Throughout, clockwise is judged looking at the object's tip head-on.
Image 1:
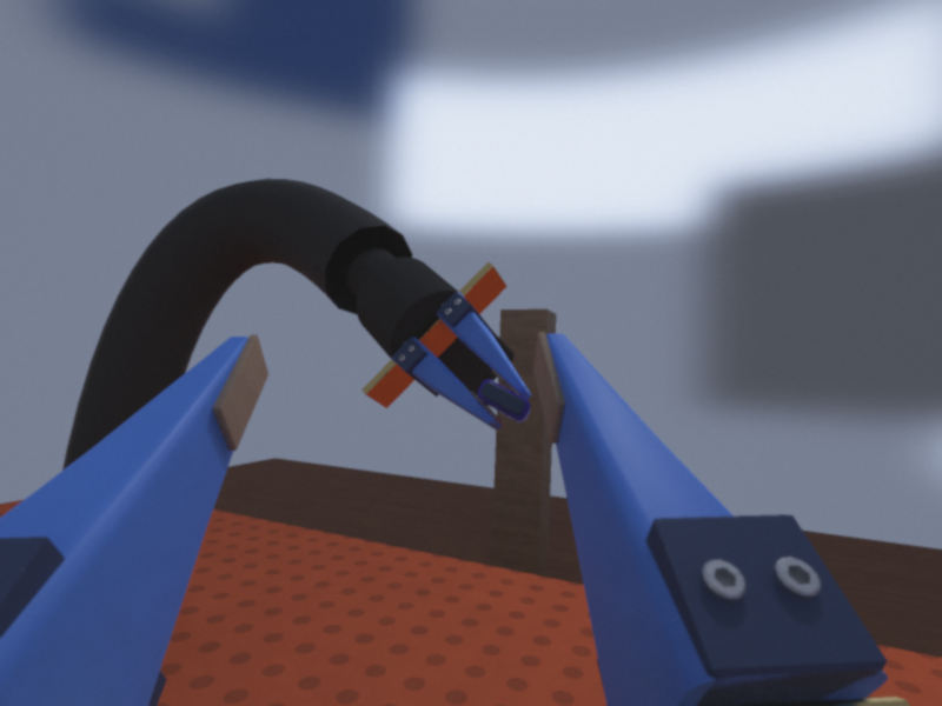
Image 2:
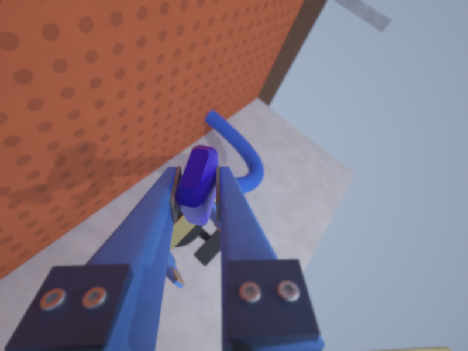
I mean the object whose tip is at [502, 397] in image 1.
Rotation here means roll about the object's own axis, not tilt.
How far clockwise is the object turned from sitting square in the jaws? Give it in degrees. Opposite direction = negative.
-15.3
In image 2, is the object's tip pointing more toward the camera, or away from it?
away
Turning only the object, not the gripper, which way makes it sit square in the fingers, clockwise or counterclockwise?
clockwise
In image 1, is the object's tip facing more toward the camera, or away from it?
toward
